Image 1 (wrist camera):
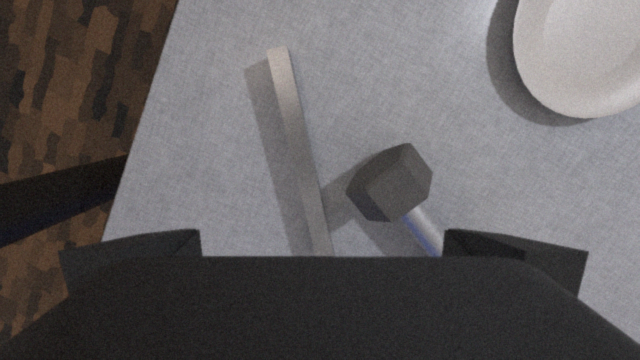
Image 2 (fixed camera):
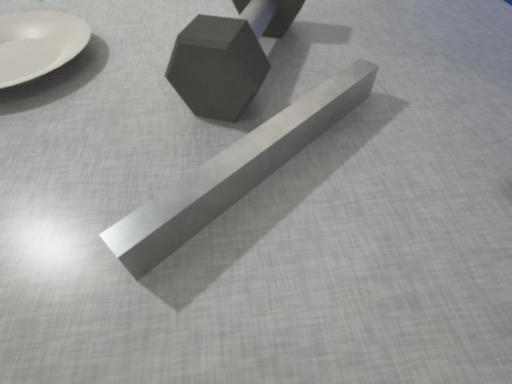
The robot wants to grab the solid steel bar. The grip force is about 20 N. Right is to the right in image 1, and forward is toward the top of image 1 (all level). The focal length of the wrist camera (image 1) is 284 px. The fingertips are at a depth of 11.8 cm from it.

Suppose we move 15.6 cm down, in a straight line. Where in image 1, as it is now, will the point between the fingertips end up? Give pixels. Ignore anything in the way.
(322, 167)

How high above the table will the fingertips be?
0.3 cm

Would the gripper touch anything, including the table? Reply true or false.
true
